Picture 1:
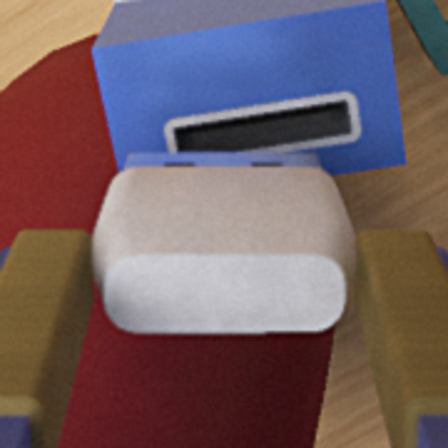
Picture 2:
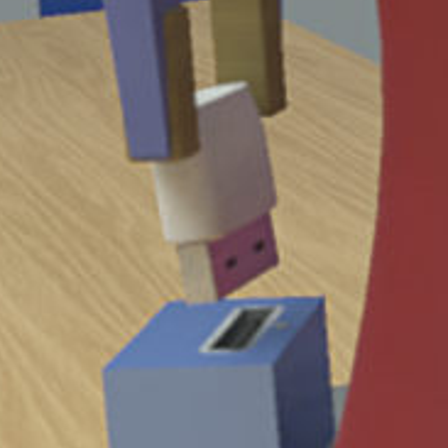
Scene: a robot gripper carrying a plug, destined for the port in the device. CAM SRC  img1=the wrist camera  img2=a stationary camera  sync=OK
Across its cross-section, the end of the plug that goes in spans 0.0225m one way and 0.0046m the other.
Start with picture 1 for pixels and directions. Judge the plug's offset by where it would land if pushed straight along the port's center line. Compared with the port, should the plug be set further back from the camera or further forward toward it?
Further forward

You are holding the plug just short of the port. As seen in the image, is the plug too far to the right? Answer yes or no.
No

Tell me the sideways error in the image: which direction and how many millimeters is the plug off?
Left, 5.2 mm

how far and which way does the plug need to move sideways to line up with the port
5.2 mm right

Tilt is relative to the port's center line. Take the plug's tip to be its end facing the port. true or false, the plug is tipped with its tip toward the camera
false

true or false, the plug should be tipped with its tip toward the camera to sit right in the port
true

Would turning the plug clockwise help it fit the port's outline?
No.

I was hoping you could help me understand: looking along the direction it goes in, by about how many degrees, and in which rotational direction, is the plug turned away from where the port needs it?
9.8° clockwise
